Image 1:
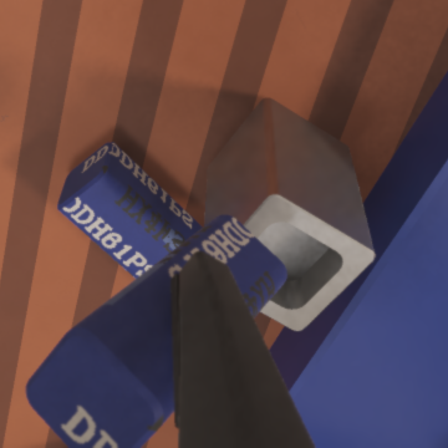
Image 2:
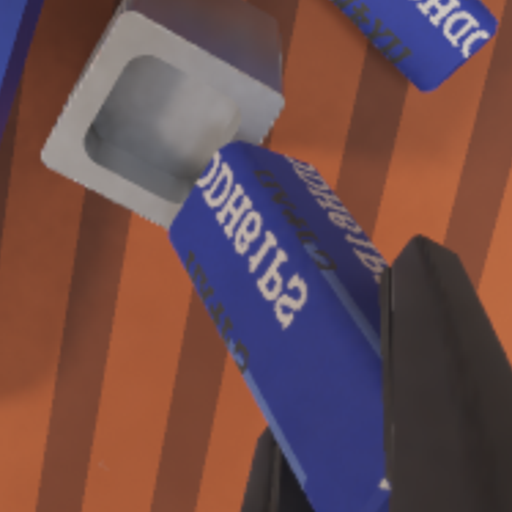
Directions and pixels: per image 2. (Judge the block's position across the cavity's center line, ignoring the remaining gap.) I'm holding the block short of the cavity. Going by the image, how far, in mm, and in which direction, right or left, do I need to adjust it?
13.9 mm, left

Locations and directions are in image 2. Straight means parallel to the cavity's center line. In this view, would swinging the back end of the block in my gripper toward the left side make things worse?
No

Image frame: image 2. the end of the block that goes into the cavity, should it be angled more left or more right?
right

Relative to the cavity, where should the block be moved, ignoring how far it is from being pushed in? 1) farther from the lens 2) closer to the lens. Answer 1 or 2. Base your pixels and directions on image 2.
2

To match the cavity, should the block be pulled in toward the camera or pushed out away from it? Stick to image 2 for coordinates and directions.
Pulled in

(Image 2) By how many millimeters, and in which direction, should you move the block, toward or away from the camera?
5.6 mm toward the camera

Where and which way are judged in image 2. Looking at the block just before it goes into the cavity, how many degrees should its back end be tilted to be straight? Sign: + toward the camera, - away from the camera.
+11°

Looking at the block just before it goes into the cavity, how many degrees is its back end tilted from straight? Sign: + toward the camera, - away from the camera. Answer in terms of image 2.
-11°
